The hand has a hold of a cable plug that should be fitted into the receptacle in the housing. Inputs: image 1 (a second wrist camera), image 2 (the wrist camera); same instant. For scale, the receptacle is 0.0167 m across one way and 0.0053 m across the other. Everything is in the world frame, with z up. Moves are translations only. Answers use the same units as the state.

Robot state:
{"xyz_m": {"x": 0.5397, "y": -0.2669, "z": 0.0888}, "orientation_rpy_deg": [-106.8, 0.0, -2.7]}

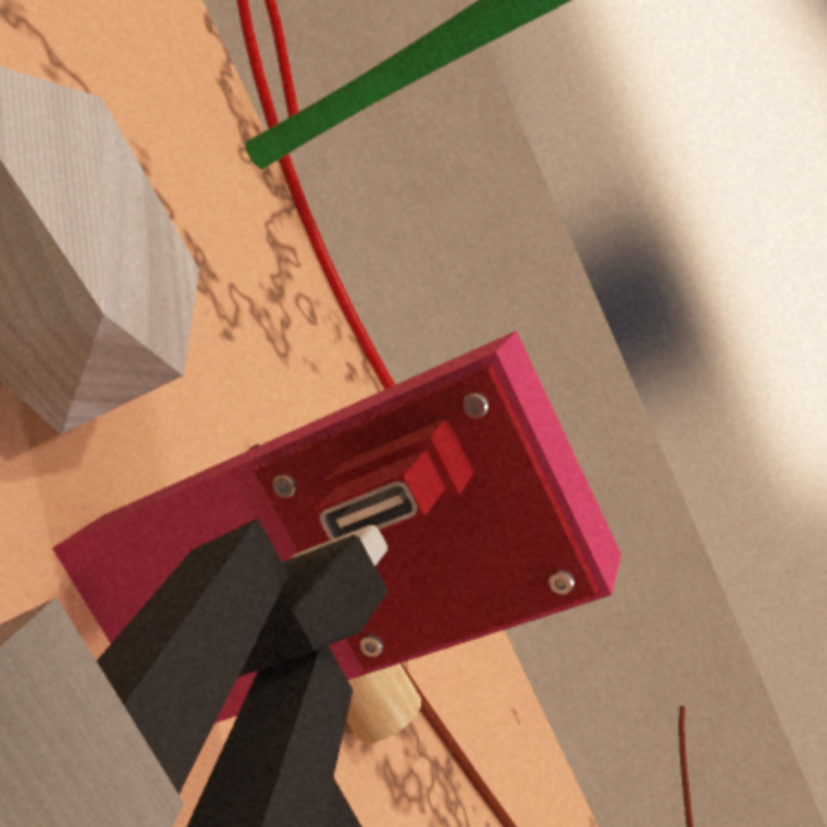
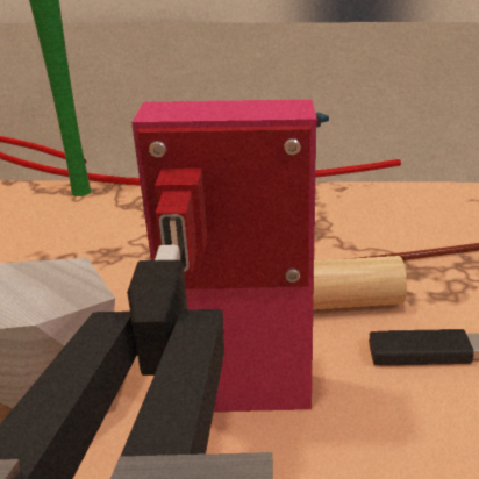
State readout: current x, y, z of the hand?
{"x": 0.5397, "y": -0.2669, "z": 0.0888}
